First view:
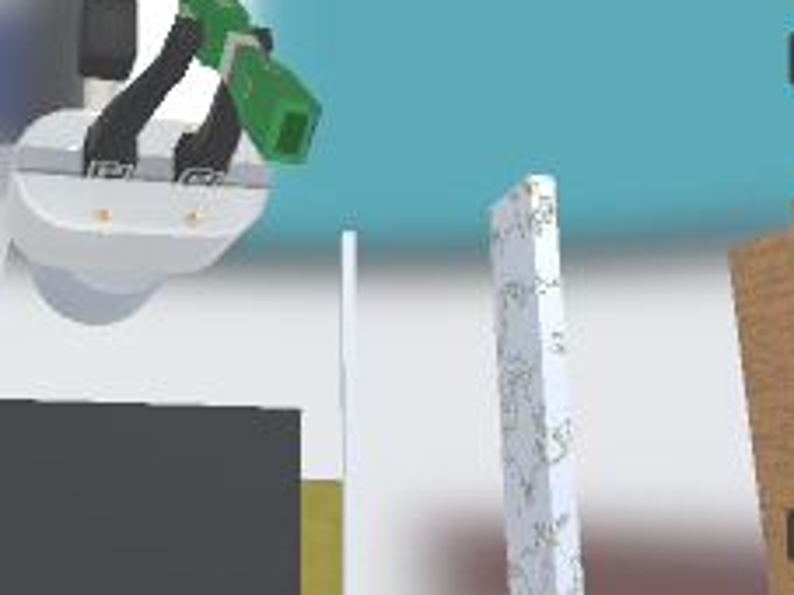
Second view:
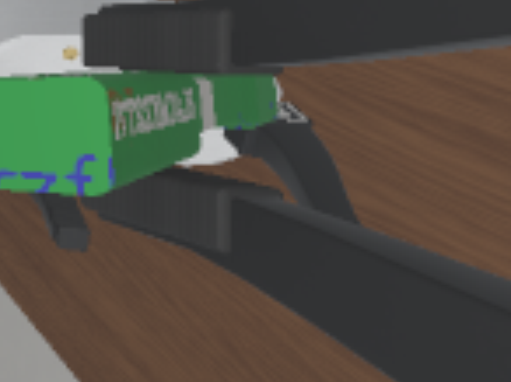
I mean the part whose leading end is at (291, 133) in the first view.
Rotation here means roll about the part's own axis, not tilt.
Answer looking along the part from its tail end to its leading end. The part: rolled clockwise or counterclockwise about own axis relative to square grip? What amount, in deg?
counterclockwise, 4 degrees

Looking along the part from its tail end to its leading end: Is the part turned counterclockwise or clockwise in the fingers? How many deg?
counterclockwise, 4 degrees

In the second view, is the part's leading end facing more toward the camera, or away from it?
away
